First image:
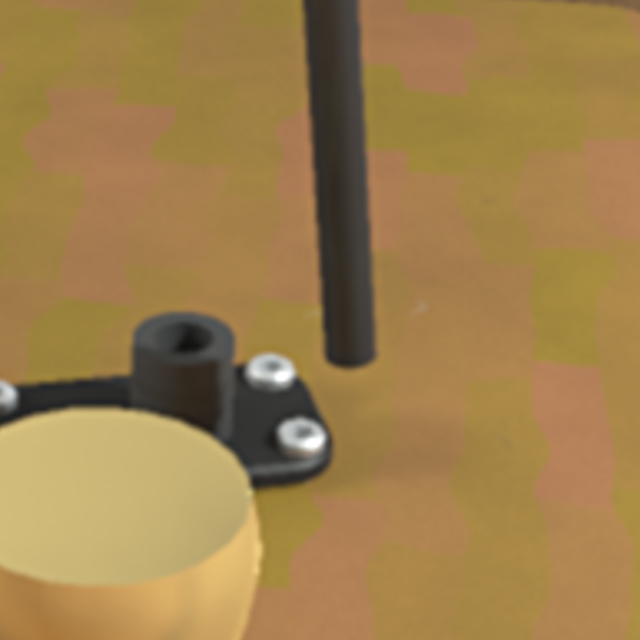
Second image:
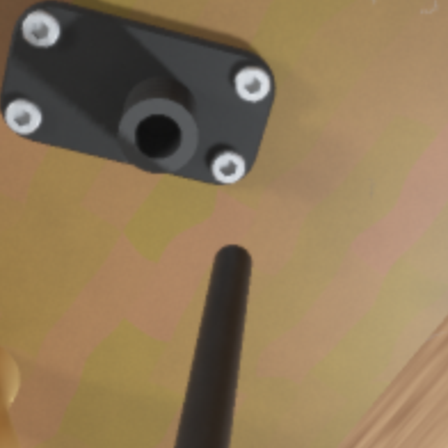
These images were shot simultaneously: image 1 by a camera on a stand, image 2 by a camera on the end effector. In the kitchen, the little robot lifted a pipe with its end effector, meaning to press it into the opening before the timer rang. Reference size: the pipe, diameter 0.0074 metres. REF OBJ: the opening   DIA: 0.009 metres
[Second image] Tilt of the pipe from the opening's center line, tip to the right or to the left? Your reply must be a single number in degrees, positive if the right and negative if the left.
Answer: 7
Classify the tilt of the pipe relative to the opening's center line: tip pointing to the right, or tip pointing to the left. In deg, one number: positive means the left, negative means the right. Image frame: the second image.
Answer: -7
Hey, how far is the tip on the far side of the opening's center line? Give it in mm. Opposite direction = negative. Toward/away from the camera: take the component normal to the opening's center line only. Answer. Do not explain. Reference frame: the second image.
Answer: 23.0
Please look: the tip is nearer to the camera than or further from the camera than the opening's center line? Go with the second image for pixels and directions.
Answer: further
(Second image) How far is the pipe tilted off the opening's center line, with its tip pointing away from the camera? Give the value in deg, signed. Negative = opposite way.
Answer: 0
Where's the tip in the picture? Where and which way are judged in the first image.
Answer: (350, 354)
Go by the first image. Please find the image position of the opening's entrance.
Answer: (183, 337)
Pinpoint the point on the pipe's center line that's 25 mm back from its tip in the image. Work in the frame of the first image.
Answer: (341, 199)
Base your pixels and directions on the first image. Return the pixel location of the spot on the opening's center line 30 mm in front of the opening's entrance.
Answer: (189, 152)
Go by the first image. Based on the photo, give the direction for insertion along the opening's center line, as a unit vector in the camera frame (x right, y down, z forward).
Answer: [-0.03, 0.91, 0.41]
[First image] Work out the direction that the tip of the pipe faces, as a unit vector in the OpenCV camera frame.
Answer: [0.07, 0.89, 0.45]
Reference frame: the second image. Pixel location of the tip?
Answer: (233, 262)
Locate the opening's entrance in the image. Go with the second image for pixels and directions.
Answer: (158, 136)
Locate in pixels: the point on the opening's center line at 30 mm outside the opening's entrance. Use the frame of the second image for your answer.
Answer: (150, 199)
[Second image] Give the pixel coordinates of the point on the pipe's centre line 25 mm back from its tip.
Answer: (221, 330)
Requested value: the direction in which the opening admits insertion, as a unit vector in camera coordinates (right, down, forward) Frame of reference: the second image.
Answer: [-0.04, -0.36, 0.93]
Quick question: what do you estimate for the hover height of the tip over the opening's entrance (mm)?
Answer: 6.5
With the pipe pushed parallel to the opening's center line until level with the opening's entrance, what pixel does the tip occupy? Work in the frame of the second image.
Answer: (231, 247)
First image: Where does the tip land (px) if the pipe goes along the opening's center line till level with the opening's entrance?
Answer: (348, 394)
